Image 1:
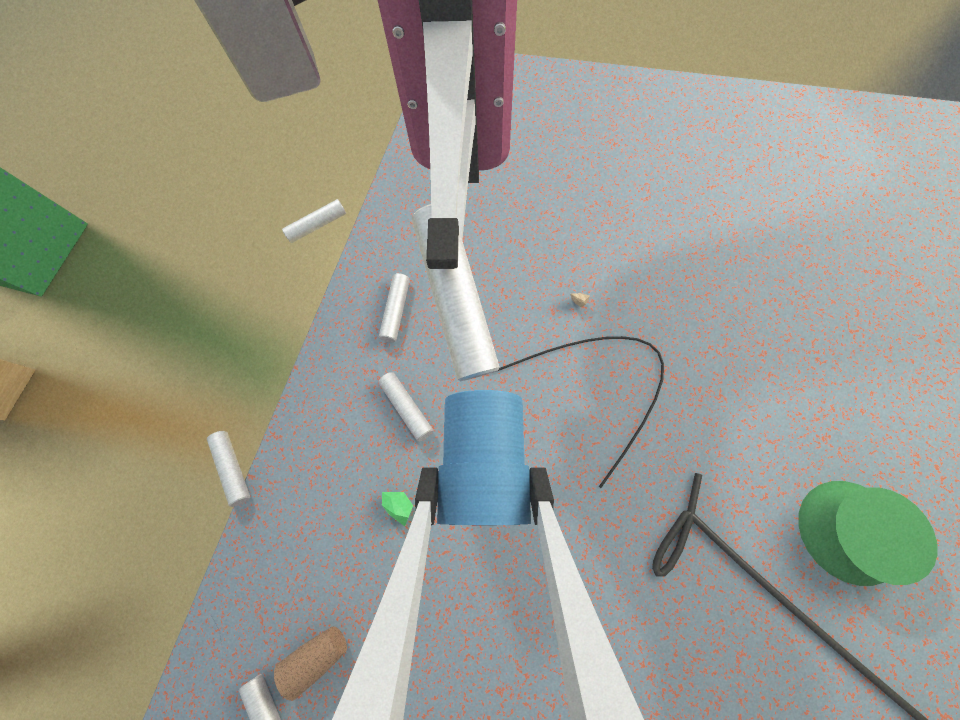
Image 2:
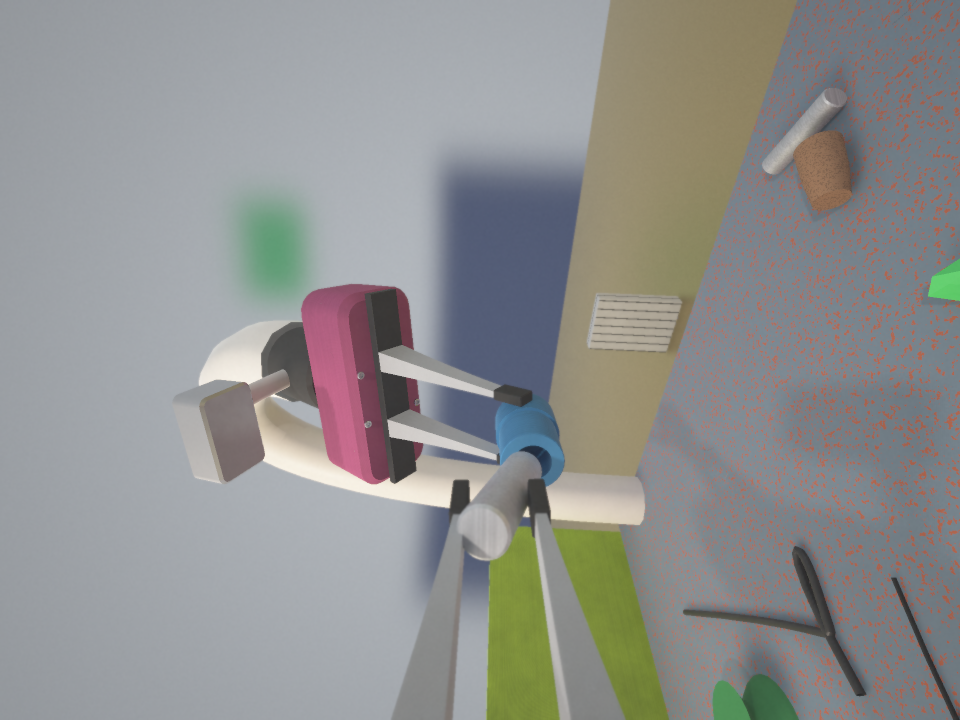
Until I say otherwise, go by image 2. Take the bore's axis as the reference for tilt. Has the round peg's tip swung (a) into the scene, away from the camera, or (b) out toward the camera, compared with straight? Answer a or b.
a
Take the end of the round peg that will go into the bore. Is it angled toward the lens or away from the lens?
Away from the lens
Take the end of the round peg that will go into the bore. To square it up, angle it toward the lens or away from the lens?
Toward the lens
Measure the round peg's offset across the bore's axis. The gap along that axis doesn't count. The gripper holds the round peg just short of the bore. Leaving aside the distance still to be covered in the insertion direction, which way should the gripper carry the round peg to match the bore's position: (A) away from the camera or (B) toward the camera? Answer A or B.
A
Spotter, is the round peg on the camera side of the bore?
Yes
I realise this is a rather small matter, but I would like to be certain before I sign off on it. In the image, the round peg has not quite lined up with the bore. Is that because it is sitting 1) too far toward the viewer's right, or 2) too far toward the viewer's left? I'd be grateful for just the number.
2
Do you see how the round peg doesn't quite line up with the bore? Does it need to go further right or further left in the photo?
It needs to go further right.
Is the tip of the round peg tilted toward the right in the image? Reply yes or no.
yes
